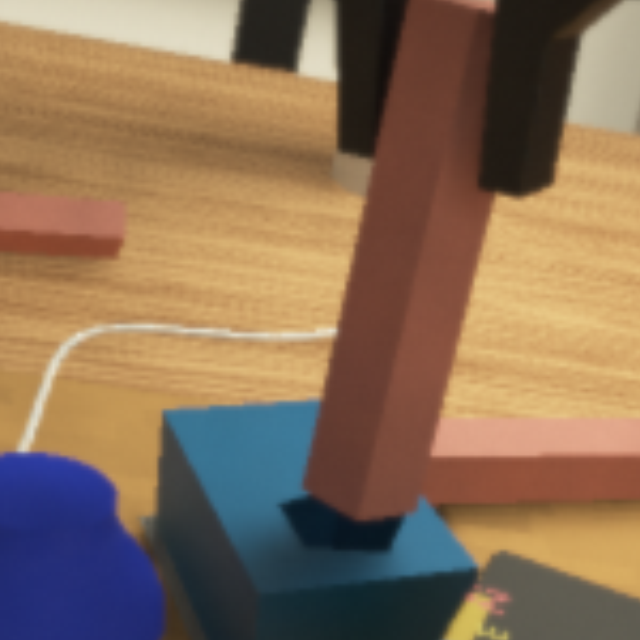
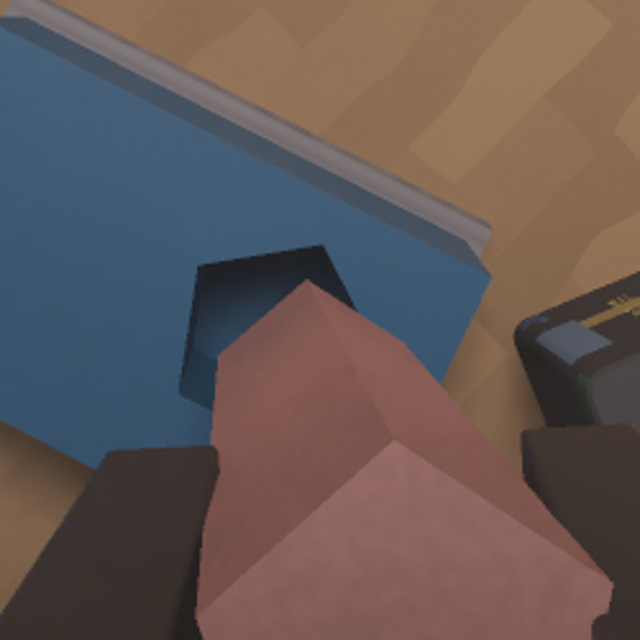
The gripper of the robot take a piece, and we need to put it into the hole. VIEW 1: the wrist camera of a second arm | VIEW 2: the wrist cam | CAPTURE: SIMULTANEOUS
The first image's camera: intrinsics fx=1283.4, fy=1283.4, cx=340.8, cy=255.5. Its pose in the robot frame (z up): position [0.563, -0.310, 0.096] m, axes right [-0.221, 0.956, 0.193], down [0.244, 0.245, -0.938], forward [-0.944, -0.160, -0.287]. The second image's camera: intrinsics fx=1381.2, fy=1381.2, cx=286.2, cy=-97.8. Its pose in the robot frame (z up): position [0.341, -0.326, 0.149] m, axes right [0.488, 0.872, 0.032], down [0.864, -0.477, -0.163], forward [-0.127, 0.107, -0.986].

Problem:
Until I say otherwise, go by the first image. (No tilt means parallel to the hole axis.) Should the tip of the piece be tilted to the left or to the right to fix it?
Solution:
The tip should be tilted to the right.

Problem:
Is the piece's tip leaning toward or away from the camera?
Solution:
It's leaning toward the camera.

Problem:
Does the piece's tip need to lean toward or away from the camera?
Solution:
It needs to lean away from the camera.

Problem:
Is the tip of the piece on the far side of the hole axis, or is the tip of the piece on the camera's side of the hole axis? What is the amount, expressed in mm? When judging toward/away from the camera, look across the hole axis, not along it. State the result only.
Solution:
camera's side, 4.2 mm
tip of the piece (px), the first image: (359, 491)
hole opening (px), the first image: (343, 519)
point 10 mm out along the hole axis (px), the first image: (350, 468)
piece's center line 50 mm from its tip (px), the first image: (425, 212)
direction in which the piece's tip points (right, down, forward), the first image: [-0.20, 0.94, 0.28]
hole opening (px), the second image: (274, 343)
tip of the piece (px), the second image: (312, 380)
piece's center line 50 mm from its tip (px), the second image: (351, 496)
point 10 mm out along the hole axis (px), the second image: (272, 365)
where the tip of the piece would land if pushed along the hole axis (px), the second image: (312, 361)
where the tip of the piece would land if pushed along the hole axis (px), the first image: (353, 533)
